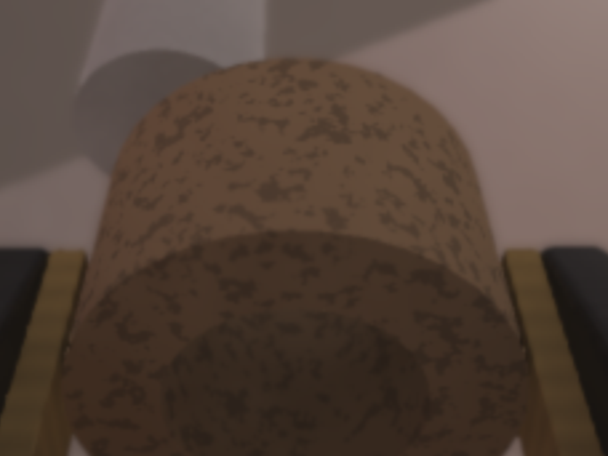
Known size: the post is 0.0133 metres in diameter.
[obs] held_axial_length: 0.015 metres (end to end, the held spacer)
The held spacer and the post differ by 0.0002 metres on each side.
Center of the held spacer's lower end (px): [294, 209]
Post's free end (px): [166, 126]
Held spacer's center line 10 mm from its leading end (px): [294, 333]
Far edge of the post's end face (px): [163, 194]
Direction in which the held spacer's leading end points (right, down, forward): [0.01, -0.49, 0.87]
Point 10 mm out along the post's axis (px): [148, 231]
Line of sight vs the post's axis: 41 degrees
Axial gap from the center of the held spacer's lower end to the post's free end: 7 mm
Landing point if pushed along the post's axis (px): [293, 134]

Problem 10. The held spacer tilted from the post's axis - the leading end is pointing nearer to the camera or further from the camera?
Further
